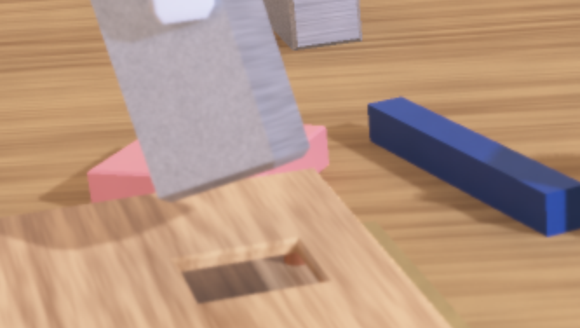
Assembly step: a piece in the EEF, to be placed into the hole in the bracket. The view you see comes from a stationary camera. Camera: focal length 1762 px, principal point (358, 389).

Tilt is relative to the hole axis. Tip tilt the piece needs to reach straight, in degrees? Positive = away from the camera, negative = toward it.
+17°

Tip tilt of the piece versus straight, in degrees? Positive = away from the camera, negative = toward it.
-17°

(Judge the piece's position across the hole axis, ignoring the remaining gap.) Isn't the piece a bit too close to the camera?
No

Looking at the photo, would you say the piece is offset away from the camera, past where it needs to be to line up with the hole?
Yes

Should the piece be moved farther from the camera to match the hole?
No

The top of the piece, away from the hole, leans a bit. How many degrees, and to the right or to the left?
12° to the left

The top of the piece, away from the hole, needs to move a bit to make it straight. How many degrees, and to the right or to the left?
12° to the right
